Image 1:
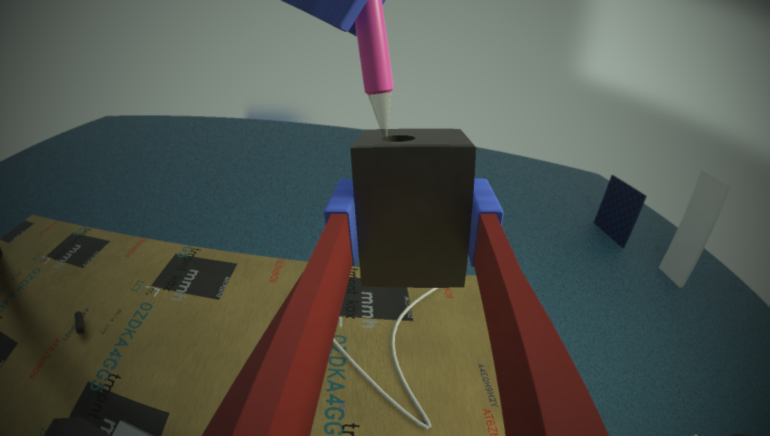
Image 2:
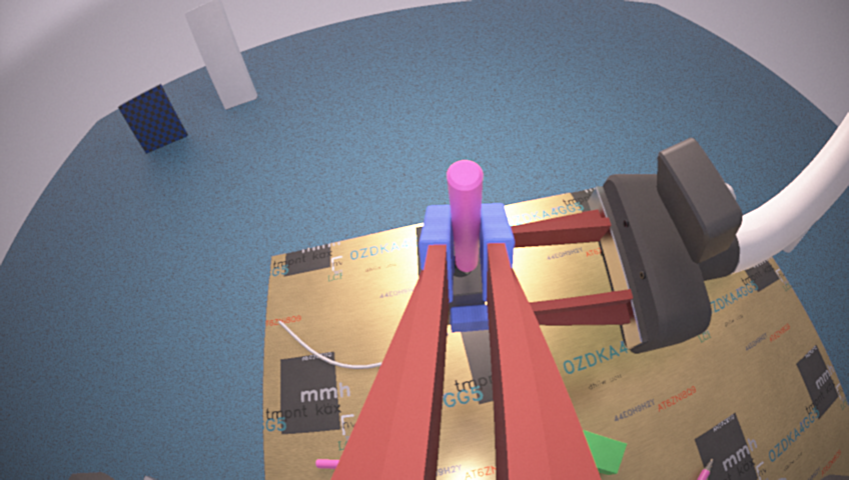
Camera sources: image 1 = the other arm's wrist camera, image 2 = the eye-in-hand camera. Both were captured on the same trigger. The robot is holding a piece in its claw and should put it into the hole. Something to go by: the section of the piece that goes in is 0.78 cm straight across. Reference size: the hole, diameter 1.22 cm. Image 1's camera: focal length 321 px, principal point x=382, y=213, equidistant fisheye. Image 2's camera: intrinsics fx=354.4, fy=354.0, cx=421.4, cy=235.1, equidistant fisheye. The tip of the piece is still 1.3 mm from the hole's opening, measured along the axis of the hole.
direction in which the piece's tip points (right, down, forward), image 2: [0.12, 0.40, 0.91]

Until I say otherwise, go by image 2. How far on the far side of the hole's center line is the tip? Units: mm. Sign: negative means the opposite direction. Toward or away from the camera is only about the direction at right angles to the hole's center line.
-4.2

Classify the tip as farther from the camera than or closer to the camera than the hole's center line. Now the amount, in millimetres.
4.2 mm closer
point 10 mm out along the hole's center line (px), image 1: x=397, y=110

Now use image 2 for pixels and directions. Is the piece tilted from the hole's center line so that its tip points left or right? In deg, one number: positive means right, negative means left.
0
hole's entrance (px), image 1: x=398, y=138
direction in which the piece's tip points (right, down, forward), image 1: [0.13, 0.91, 0.40]
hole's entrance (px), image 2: x=460, y=265
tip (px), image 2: x=466, y=272

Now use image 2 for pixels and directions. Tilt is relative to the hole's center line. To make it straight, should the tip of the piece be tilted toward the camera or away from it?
The tip should be tilted 5° toward the camera.
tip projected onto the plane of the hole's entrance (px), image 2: x=466, y=273
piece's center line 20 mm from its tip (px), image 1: x=377, y=79
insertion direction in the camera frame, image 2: [0.12, 0.48, 0.87]
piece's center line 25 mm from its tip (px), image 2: x=466, y=254
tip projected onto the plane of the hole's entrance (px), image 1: x=385, y=140
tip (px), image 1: x=385, y=136
